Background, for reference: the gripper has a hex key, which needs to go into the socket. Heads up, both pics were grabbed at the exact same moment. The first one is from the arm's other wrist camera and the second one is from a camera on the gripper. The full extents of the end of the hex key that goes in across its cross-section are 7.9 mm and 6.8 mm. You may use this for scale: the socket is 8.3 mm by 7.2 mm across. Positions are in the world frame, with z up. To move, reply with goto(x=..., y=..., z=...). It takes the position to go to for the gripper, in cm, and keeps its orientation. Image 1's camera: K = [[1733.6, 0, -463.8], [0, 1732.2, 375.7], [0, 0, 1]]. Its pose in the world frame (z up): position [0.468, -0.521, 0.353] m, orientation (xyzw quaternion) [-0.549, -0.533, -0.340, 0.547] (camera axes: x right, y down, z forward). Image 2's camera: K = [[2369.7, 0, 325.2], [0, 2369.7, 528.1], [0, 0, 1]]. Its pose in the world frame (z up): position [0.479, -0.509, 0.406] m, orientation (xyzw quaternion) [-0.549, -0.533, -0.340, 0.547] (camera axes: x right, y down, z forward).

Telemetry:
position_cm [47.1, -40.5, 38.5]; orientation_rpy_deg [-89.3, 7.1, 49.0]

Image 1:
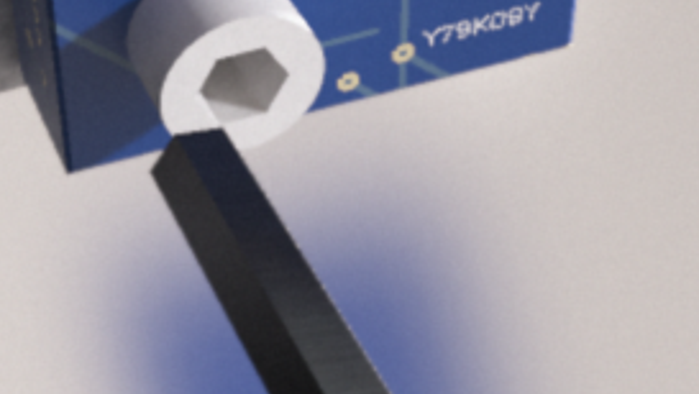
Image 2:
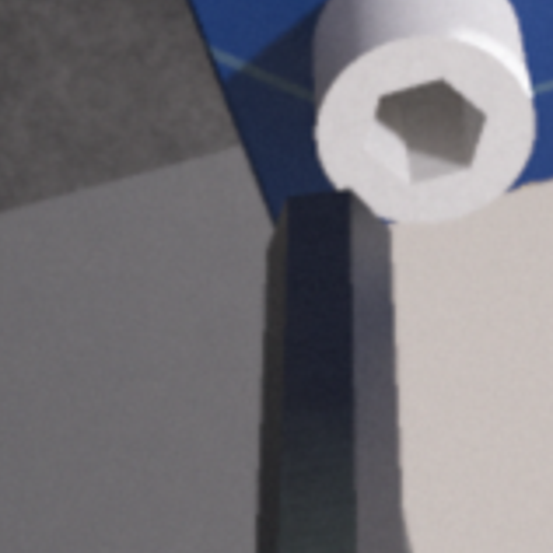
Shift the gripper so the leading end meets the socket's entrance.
goto(x=46.4, y=-40.0, z=39.2)
